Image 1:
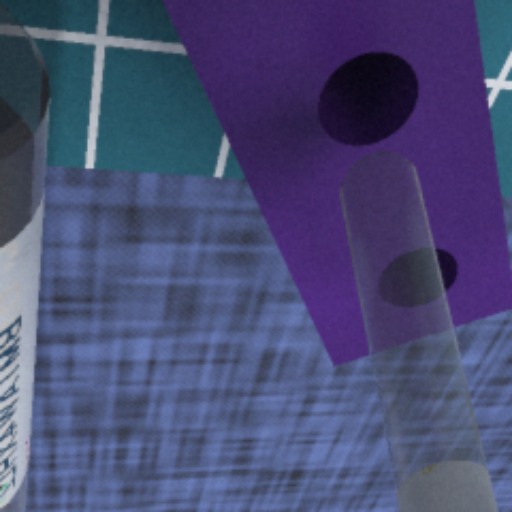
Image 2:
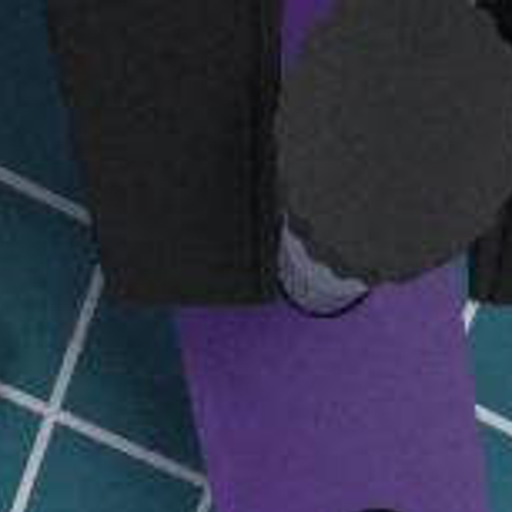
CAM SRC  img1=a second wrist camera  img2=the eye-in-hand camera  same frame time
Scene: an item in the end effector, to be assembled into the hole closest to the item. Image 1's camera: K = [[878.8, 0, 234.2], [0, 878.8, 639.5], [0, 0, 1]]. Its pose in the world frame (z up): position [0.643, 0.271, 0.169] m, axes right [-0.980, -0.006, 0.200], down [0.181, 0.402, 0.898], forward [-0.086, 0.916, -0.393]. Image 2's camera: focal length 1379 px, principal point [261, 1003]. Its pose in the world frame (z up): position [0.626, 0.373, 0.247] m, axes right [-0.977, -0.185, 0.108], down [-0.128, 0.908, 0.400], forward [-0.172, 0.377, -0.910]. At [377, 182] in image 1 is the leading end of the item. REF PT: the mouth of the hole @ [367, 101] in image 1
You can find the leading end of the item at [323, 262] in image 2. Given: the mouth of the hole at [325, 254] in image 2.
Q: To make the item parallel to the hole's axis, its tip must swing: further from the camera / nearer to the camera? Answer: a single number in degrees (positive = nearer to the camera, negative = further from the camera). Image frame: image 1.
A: 0
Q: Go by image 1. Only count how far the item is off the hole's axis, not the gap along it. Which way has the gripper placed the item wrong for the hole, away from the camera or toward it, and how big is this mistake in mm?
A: Away from the camera, 1 mm.
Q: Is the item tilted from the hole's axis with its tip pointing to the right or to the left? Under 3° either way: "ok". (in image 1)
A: ok
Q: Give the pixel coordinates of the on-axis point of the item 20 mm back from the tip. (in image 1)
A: [402, 299]
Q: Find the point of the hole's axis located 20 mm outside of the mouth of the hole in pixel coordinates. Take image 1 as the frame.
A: [390, 211]
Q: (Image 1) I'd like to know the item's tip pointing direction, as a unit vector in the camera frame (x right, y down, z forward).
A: [-0.10, -0.93, 0.36]
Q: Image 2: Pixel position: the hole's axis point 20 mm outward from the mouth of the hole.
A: [332, 242]
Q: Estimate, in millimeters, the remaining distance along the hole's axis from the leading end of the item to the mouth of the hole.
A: 13 mm
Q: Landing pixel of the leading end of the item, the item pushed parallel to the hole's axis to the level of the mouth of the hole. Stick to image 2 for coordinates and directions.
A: [319, 269]
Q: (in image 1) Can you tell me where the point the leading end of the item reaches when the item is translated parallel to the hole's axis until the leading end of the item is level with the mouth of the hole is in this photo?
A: [363, 112]
